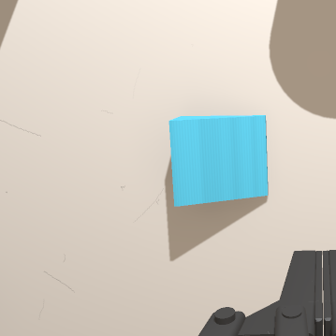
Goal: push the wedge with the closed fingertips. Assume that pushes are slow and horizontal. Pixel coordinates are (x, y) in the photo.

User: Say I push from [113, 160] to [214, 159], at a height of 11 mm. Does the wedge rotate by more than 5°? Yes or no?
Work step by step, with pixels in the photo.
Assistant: In the photo, it goes mostly right.
The center of mass is at [211, 158].
The push's line passes through the center of mass.
Pushing right, through the center of mass, slides it with almost no turn.
Answer: No
